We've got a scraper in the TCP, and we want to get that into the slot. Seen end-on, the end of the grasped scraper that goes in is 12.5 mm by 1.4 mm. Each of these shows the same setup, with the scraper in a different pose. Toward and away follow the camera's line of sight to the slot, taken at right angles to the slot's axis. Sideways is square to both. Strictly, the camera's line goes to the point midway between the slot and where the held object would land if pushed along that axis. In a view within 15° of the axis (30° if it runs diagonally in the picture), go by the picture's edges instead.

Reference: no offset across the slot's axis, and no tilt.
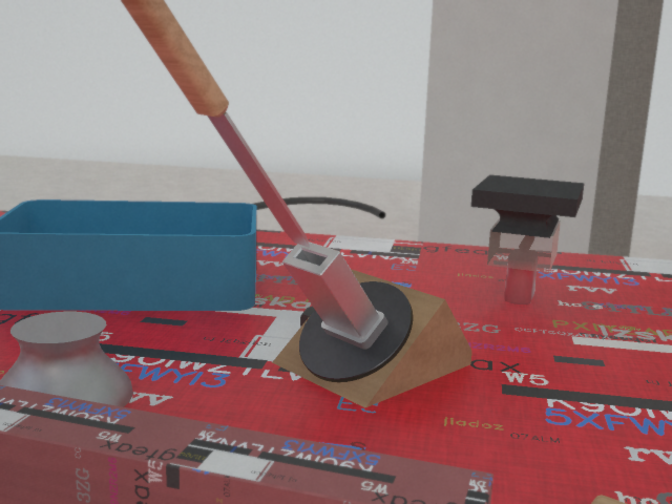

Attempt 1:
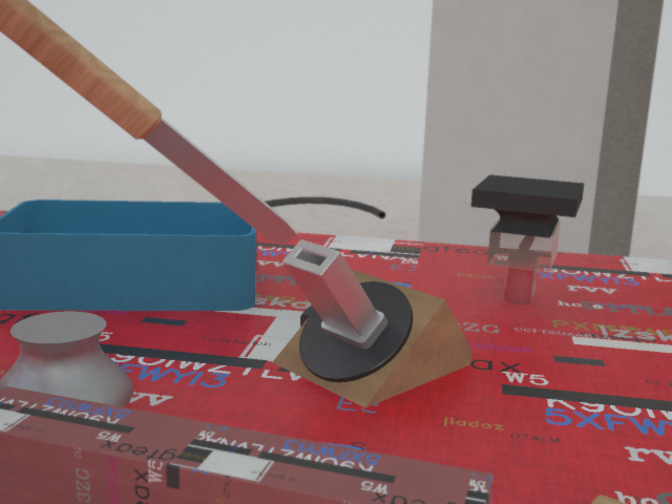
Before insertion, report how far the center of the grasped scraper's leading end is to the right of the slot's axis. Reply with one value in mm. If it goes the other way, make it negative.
-3.3
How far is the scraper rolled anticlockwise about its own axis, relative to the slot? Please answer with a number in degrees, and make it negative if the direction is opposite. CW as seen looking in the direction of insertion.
37
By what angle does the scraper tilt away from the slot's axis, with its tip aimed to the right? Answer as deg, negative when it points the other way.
16

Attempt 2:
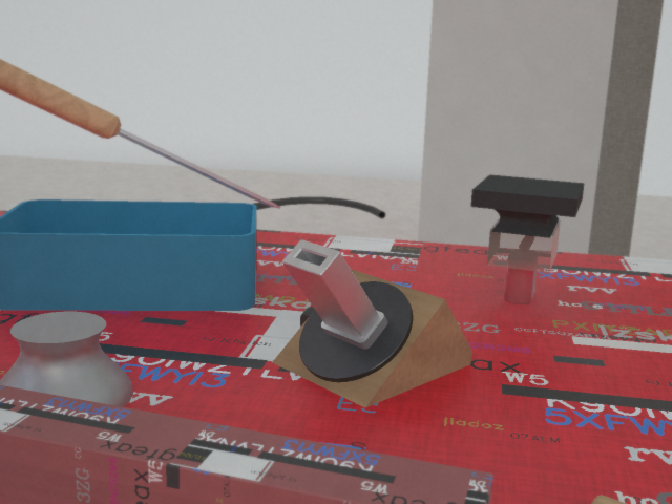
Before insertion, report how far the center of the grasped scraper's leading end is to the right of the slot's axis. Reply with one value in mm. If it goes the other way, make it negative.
-0.8
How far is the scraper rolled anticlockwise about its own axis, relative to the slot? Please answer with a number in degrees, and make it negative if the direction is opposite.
-4
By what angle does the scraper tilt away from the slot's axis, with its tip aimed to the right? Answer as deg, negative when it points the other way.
27

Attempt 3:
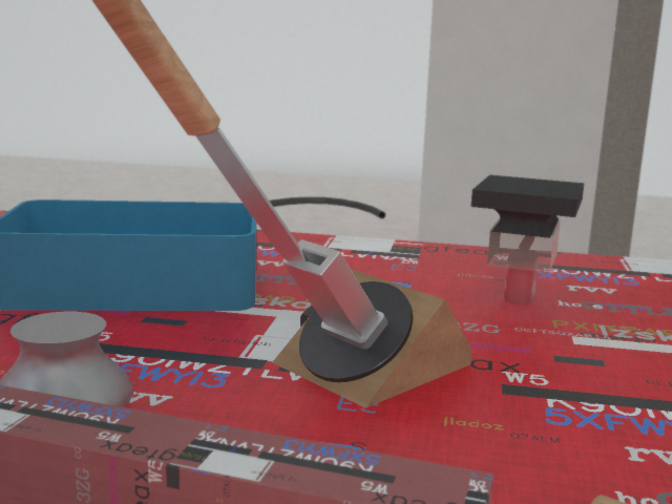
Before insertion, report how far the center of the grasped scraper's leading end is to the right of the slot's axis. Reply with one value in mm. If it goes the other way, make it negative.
-5.8
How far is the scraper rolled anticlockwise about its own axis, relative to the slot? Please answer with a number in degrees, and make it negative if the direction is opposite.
16
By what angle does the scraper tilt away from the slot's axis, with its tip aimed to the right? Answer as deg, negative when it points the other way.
1

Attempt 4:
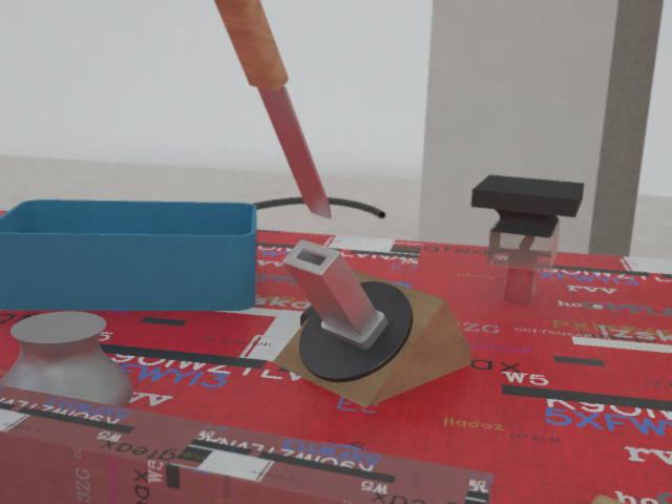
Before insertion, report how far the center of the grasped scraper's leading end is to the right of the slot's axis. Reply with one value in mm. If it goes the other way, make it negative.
13.2
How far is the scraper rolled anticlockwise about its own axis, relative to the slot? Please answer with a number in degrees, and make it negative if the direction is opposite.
6
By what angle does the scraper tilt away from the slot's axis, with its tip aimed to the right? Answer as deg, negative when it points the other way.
-7
